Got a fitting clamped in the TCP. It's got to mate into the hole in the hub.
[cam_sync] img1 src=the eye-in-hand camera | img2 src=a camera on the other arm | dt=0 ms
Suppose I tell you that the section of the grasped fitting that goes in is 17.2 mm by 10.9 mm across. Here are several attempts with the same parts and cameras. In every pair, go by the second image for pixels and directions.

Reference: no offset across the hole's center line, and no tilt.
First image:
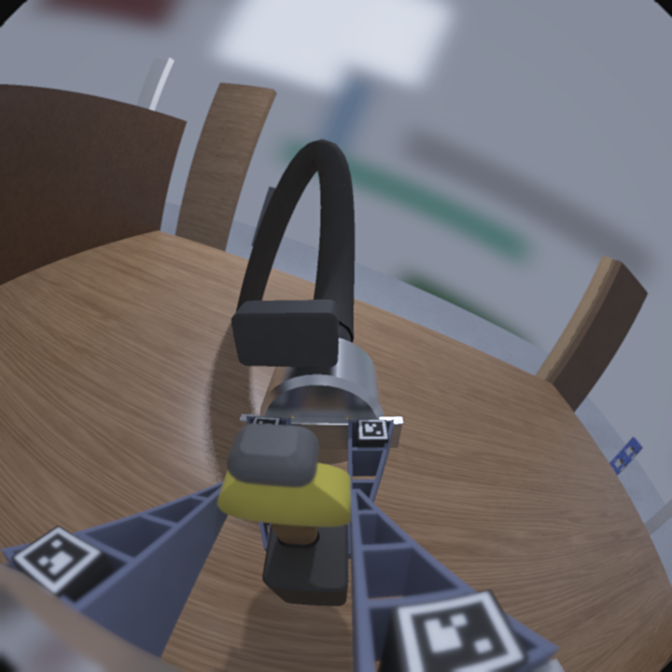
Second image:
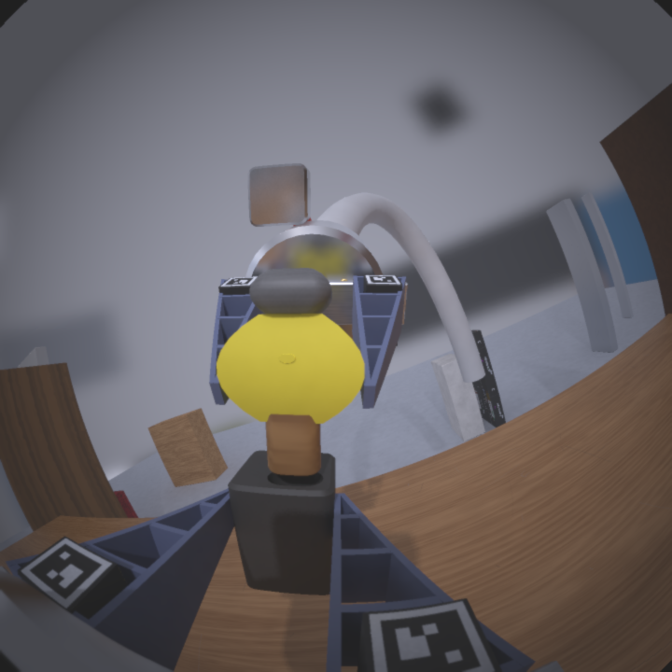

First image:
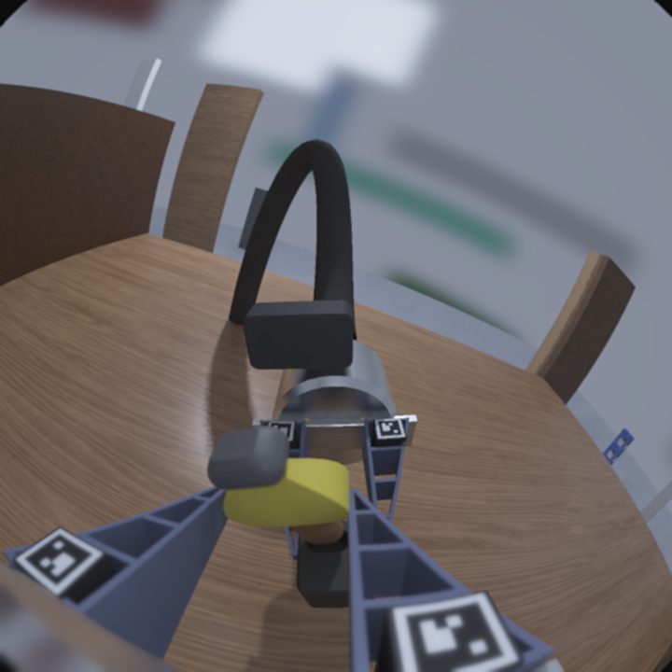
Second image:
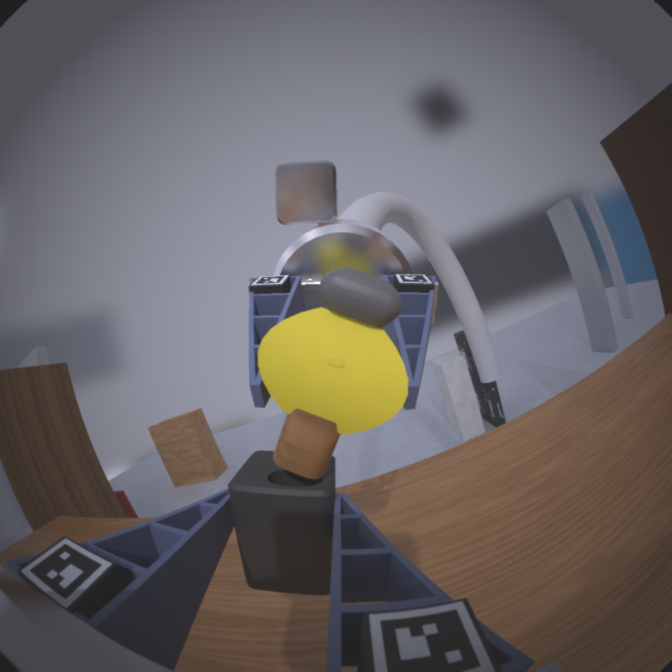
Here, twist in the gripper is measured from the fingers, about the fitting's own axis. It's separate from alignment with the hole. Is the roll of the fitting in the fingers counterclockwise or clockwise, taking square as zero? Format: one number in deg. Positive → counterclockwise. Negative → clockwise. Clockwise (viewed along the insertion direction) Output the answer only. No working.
0
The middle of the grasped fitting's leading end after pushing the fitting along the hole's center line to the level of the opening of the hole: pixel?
[298, 480]

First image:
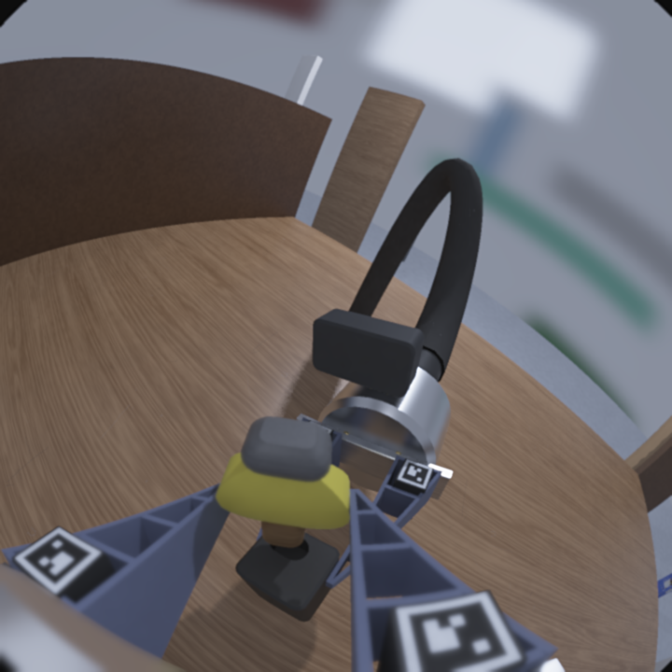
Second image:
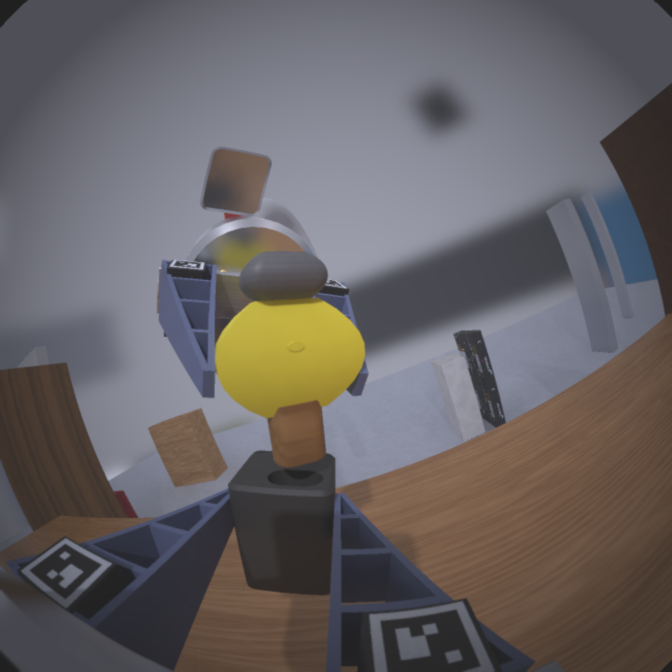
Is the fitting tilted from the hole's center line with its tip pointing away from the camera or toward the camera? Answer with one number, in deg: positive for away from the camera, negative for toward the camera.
5
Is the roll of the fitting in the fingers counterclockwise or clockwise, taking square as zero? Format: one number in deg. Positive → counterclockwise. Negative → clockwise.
0
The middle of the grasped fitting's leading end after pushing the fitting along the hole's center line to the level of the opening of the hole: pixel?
[301, 477]

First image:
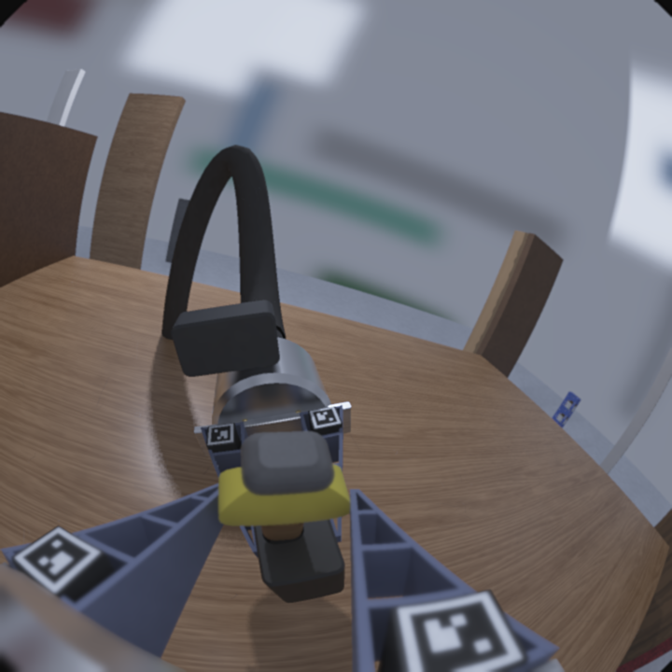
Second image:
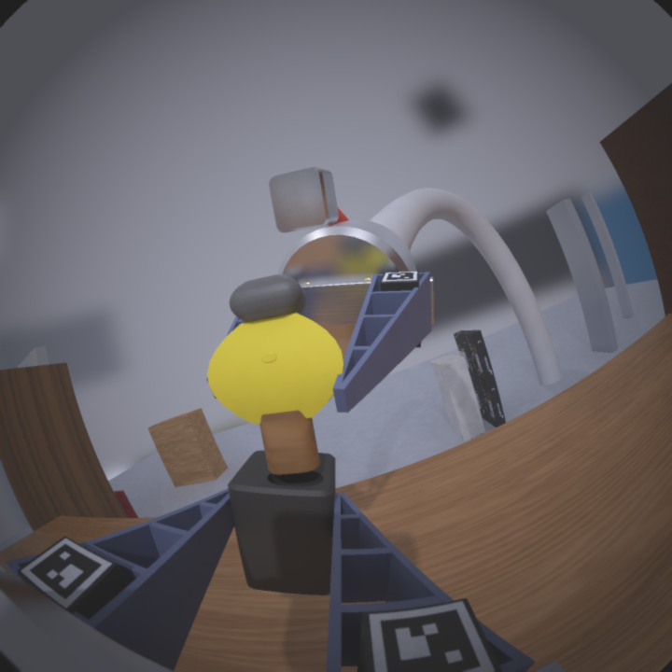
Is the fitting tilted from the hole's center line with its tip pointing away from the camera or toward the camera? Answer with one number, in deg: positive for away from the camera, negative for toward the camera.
-8
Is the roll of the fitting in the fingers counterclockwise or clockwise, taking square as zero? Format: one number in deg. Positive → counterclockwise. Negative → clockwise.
14
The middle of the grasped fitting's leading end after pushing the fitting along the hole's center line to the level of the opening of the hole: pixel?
[295, 477]

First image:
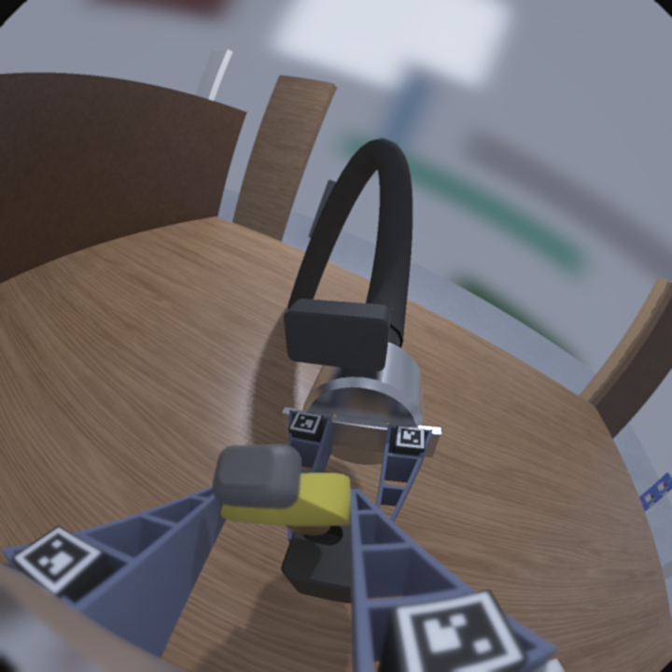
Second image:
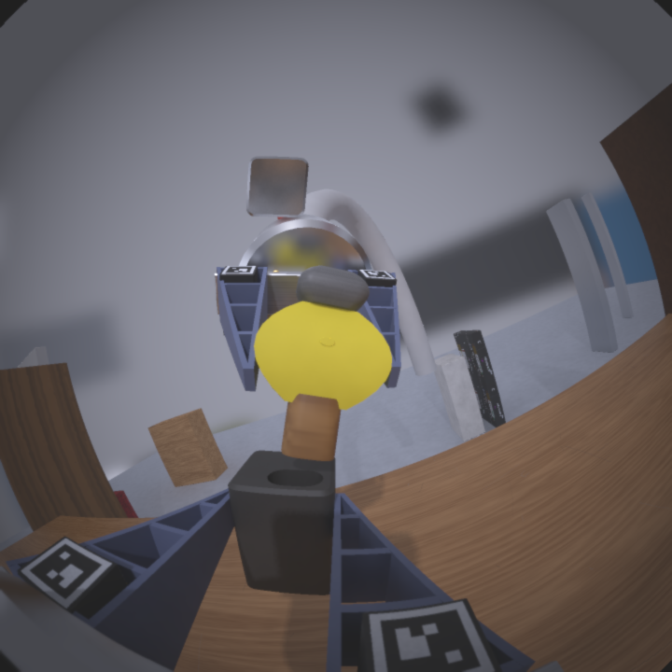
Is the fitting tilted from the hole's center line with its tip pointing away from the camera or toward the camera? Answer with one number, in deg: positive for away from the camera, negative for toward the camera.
-12
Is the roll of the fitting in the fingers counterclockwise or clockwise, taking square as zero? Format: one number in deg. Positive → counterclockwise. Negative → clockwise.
1
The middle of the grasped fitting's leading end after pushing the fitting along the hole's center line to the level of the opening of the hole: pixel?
[308, 478]

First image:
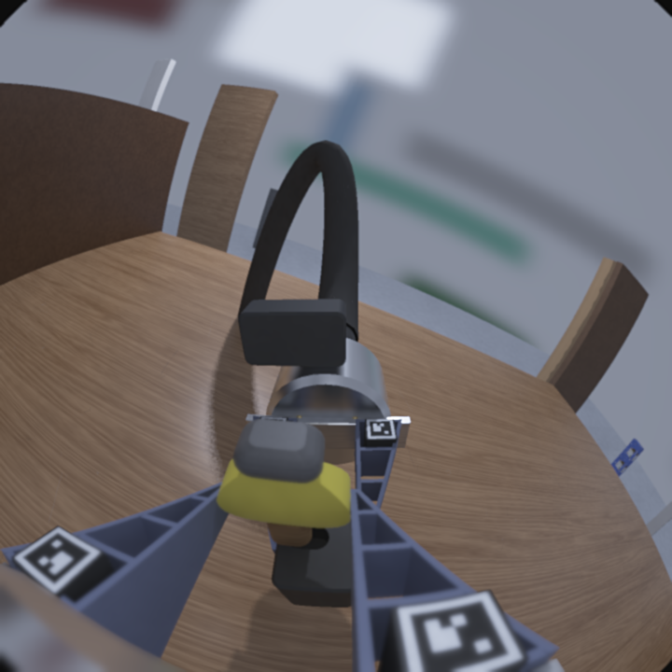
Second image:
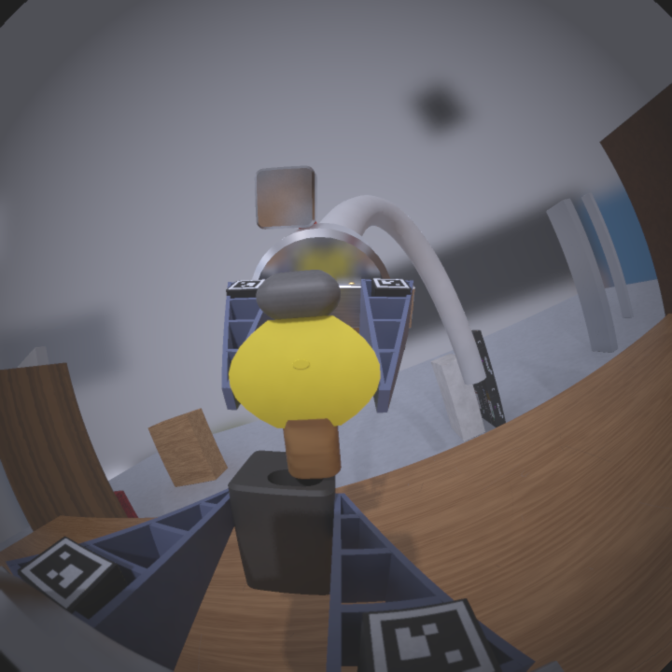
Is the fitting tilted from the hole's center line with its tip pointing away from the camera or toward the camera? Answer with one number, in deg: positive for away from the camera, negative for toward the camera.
2
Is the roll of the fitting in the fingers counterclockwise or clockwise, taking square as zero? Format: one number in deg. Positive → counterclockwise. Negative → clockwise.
0
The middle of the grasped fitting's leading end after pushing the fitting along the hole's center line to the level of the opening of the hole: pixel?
[315, 477]
